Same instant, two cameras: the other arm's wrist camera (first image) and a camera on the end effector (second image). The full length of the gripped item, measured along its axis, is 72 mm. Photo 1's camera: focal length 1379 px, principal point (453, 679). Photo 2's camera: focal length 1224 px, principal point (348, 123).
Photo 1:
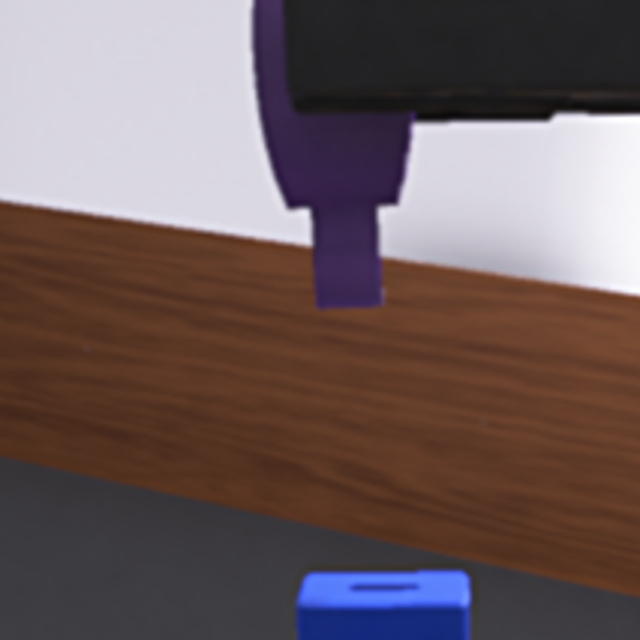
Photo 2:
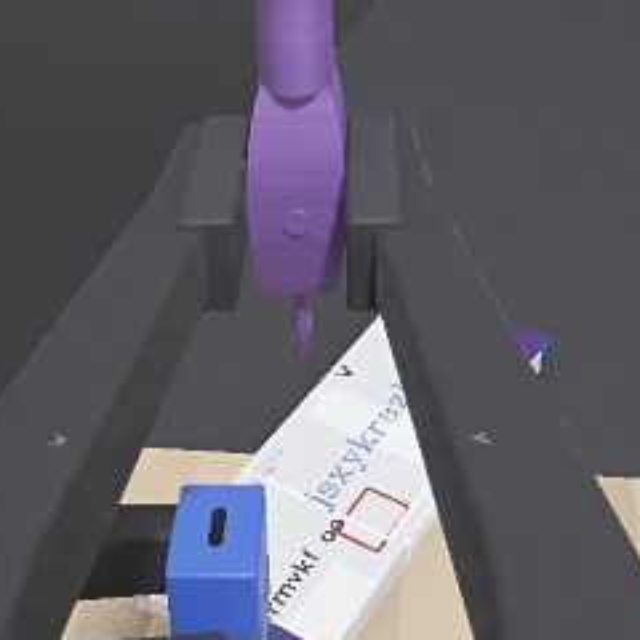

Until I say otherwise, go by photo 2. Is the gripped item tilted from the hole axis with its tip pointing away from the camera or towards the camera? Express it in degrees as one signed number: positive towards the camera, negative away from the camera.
1
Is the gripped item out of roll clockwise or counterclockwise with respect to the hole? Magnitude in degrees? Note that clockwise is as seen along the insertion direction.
0°
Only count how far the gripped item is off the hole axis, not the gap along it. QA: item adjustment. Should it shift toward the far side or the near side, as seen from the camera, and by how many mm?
Near side, 3 mm
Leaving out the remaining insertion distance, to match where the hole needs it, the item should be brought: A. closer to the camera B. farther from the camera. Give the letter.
A
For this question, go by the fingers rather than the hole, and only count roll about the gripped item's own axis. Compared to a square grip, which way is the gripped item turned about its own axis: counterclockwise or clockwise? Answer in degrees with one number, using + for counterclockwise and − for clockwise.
0
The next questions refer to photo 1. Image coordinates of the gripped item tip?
(349, 307)
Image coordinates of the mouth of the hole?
(384, 587)
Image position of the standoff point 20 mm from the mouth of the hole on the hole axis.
(379, 420)
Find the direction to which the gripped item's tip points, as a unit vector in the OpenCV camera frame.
[0.03, 0.95, 0.32]
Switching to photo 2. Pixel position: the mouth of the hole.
(217, 526)
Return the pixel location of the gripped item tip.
(303, 340)
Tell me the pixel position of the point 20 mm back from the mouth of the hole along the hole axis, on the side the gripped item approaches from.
(210, 422)
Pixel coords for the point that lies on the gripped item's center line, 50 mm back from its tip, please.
(295, 17)
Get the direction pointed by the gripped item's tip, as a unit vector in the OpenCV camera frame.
[0.01, 0.92, 0.40]
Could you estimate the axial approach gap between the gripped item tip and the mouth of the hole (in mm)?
32 mm
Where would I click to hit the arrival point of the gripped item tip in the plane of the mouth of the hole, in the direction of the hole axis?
(307, 508)
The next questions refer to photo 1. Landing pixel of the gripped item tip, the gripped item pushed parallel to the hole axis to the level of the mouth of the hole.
(357, 559)
